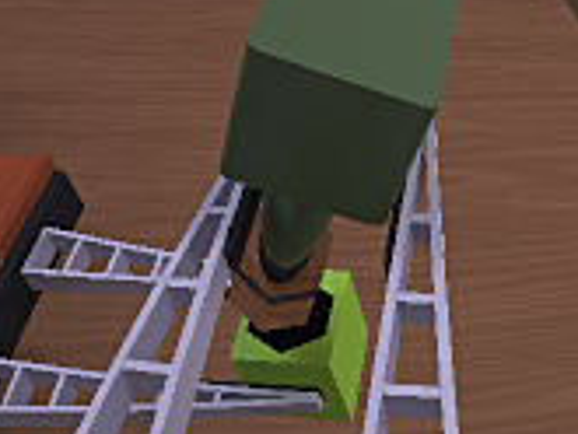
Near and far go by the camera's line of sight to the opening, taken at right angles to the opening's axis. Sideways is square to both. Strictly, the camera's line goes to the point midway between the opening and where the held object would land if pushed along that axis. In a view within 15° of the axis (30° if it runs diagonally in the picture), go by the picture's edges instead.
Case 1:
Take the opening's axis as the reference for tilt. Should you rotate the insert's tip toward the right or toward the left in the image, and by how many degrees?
Toward the right, 21°
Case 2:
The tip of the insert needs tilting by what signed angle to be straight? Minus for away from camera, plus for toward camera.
+14°
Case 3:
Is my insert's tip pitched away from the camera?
Yes.
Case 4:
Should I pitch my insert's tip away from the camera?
No.
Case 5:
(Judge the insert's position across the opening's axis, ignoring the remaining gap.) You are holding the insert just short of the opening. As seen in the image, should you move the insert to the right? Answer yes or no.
Yes
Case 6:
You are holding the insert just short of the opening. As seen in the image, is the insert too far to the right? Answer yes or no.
No
